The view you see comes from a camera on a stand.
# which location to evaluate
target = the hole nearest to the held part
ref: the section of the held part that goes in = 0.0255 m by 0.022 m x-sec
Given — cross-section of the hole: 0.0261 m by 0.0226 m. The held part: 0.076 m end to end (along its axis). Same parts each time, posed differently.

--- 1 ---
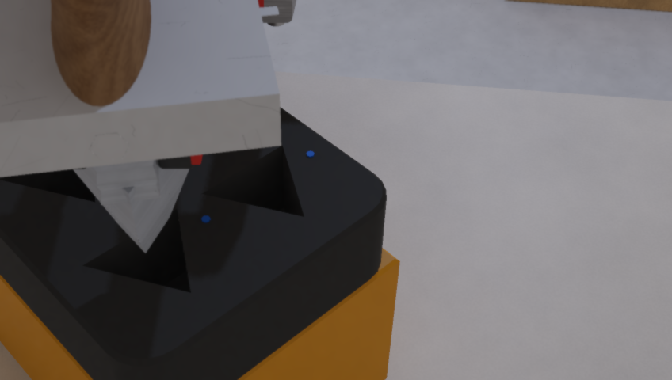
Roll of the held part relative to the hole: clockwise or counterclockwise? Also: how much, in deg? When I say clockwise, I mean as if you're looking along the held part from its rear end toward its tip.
Clockwise, 33°
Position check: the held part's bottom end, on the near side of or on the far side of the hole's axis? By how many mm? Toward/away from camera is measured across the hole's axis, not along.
Near side, 2.7 mm
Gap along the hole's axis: 10.7 mm

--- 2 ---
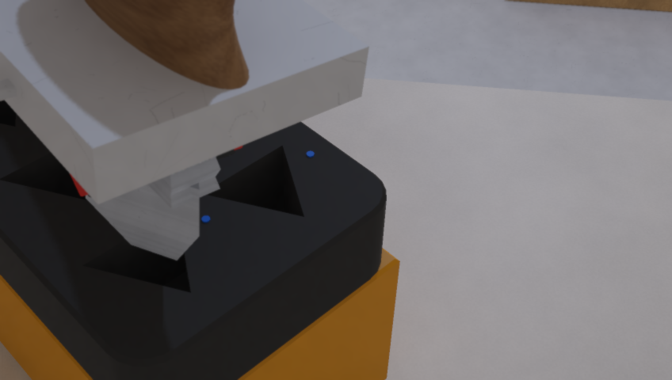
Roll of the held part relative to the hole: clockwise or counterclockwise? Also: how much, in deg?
Clockwise, 4°
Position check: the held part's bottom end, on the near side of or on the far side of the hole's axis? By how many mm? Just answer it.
Near side, 4.7 mm
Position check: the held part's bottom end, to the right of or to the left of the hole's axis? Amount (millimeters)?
Right, 2.7 mm
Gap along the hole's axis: 8.2 mm

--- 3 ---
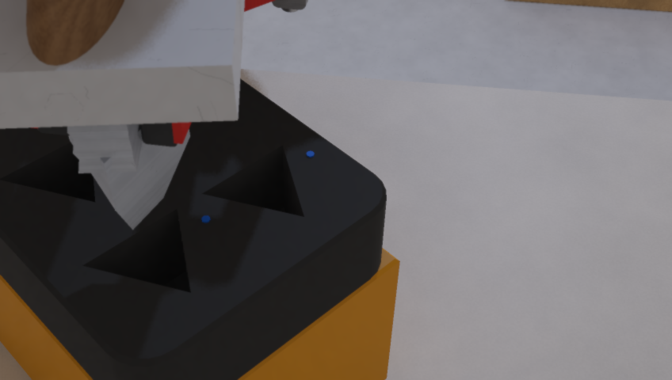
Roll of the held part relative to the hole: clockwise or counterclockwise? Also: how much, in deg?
Clockwise, 41°
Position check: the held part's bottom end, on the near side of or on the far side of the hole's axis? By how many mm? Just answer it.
Far side, 1.9 mm
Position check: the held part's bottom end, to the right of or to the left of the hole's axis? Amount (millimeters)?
Left, 1.1 mm
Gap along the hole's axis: 13.2 mm

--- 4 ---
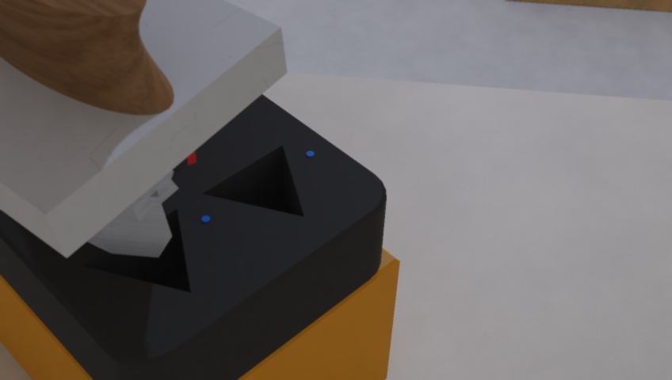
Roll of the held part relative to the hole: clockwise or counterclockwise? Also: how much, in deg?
Counterclockwise, 7°
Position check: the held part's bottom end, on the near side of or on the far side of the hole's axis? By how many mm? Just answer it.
Far side, 1.3 mm
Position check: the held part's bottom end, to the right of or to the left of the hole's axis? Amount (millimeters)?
Left, 2.0 mm
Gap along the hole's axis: 2.6 mm

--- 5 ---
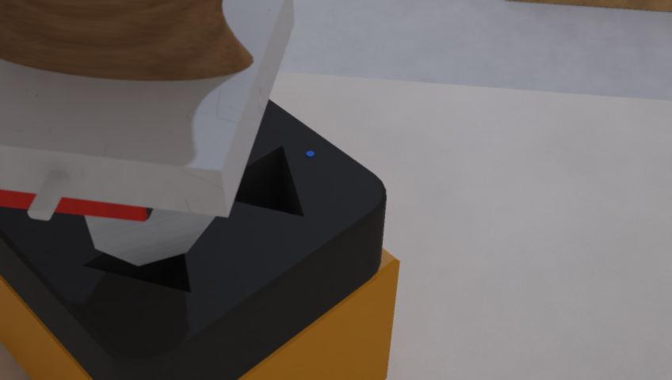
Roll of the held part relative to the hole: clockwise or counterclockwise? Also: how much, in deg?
Counterclockwise, 36°
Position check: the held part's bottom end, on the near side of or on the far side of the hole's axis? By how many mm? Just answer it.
Near side, 1.2 mm
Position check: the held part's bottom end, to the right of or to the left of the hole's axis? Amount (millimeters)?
Right, 2.2 mm
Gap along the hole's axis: 2.6 mm

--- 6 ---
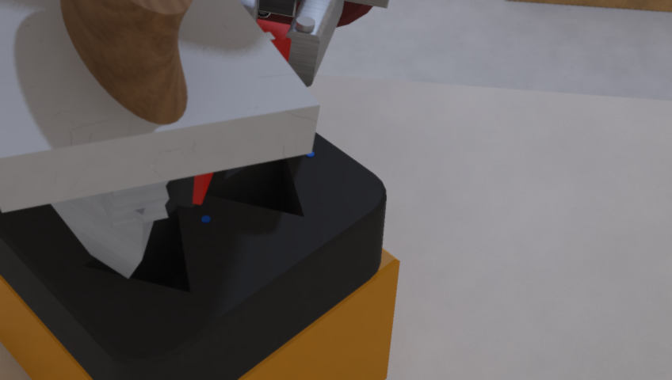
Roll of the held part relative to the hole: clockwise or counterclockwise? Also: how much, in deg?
Clockwise, 17°
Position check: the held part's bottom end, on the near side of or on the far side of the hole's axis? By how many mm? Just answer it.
Near side, 2.8 mm
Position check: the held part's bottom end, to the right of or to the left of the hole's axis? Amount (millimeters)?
Left, 6.7 mm
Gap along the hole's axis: 3.9 mm

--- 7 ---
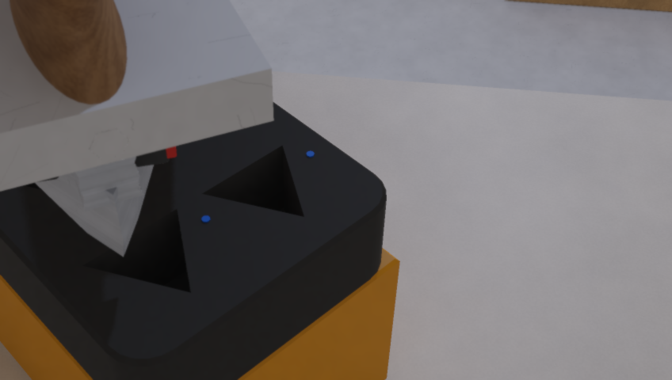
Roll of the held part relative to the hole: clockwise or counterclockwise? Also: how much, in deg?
Clockwise, 21°
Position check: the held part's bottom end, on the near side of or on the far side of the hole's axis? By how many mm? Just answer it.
Near side, 3.5 mm
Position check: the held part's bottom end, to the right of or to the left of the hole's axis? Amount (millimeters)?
Left, 6.3 mm
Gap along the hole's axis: 11.9 mm

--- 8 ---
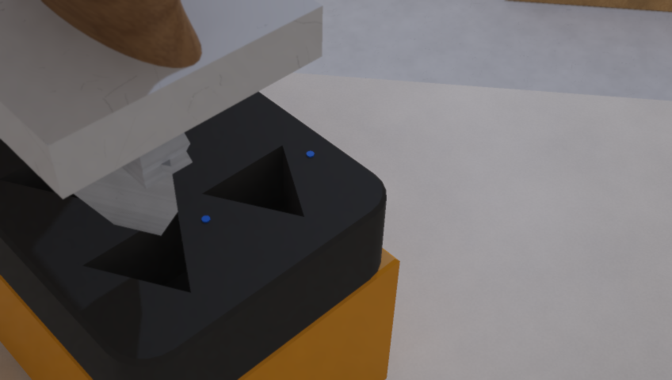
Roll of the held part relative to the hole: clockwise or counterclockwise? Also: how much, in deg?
0°
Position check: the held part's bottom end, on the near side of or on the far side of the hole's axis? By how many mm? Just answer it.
0.0 mm
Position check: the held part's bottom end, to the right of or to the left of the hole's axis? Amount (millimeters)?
0.0 mm
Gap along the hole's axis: 11.5 mm
